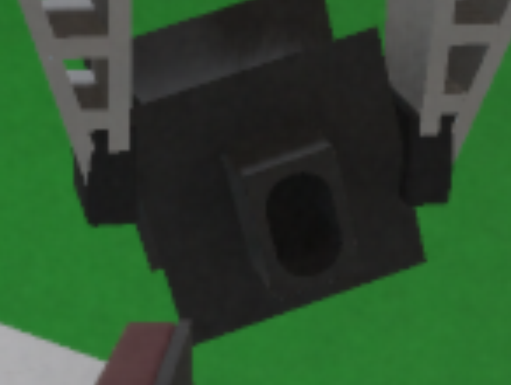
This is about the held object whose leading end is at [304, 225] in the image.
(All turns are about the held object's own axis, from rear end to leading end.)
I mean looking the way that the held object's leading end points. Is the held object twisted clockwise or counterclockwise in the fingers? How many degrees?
clockwise, 16 degrees
